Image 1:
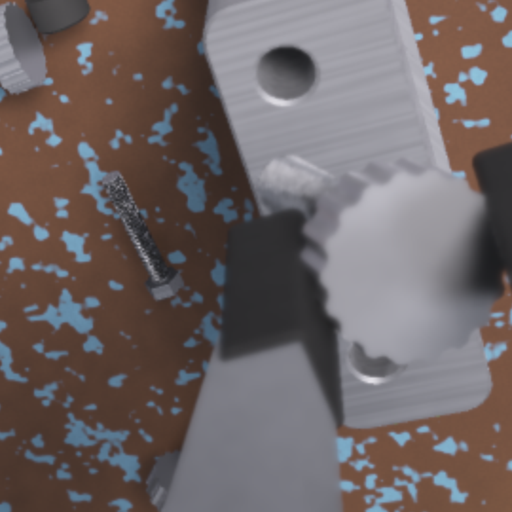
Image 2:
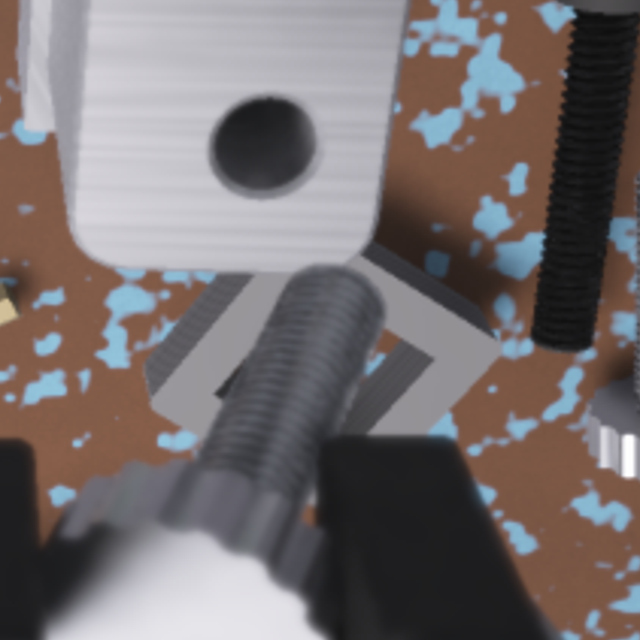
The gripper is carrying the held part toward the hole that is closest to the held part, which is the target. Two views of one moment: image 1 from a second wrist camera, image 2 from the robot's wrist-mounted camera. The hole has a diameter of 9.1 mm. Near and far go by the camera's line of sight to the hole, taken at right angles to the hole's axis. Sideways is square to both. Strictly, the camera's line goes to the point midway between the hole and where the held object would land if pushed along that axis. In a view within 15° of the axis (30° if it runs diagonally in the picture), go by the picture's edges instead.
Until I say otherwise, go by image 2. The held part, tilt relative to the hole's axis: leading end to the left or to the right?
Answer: Right
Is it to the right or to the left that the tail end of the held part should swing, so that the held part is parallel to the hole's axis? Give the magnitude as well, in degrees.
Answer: Right, 25°
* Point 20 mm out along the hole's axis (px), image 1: [285, 133]
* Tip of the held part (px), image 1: [285, 184]
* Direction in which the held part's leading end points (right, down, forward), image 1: [-0.17, -0.14, 0.98]
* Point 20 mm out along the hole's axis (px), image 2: [302, 231]
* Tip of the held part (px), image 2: [334, 305]
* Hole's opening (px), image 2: [266, 146]
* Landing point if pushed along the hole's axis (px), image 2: [267, 145]
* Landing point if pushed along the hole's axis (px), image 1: [285, 75]
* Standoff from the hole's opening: 35 mm
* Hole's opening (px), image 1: [285, 75]
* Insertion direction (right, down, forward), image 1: [0.14, -0.43, 0.89]
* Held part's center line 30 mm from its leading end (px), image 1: [378, 244]
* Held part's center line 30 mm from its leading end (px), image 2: [216, 551]
